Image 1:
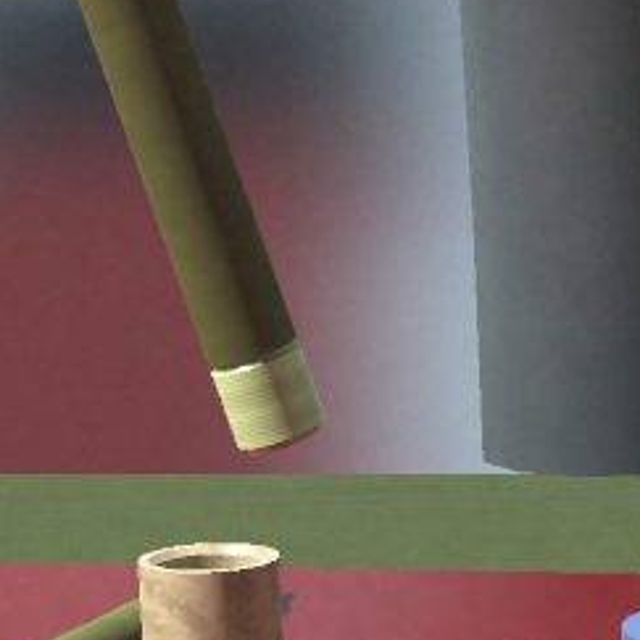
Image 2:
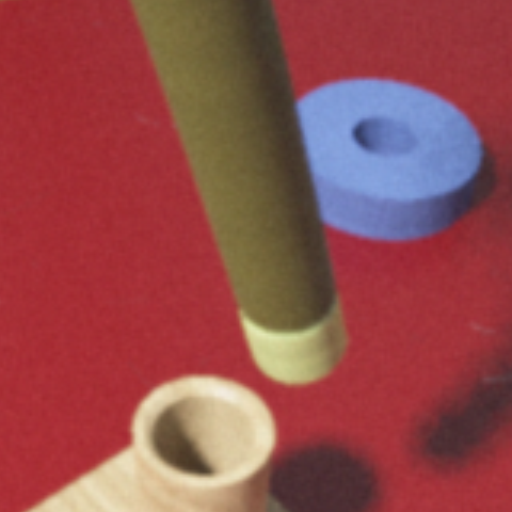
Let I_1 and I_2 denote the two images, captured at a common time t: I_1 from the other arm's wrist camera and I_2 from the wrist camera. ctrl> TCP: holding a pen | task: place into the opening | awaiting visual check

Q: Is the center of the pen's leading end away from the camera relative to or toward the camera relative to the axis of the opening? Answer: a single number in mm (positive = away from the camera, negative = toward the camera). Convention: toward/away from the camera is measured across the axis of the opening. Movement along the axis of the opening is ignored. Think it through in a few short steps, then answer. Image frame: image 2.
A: Image 2: leading end at (300, 346), opening at (203, 430)
Image 1: leading end at (284, 439), opening at (208, 557)
Let g be the gap along the axis, d the offset away from image 2's camera, and s the offset to the right in image 2
s ≈ 10.5 mm
In image 2 it looks 10.1 mm out along the axis: 0.63 g + 0.78 d - 0.04 s = 10.1
In image 1 it looks 13.3 mm out along the axis: 0.98 g + 0.16 d - 0.12 s = 13.3
Solving: g = 14.6 mm, d = 1.7 mm
Final answer: 1.7
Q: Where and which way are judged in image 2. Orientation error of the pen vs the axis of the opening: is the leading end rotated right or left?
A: Right
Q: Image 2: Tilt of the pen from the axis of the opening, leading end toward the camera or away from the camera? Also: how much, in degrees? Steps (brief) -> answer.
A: If it were straight, the pen would be seen about 43° from end-on
It's seen about 32° from end-on
Its upper end leans 43 - 32 = 11° toward the camera, so its leading end points away from the camera
Final answer: Away, 11°
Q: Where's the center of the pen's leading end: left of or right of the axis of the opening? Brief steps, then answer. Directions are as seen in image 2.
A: Leading end at (300, 346), opening at (203, 430)
Gap along the axis ≈ 14.6 mm
Pushed straight in, it lands at (291, 426)
Its miss has a component of 86.7 px right
Scale that way ≈ 8.23 px/mm
Offset = 86.7 / 8.23 = 10.5 mm
Final answer: Right
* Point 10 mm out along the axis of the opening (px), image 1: (204, 476)
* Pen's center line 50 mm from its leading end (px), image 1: (140, 33)
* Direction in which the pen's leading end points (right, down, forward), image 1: [0.35, 0.92, 0.15]
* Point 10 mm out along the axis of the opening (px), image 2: (205, 376)
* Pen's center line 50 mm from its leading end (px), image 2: (214, 39)
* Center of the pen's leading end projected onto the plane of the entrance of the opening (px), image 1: (290, 561)
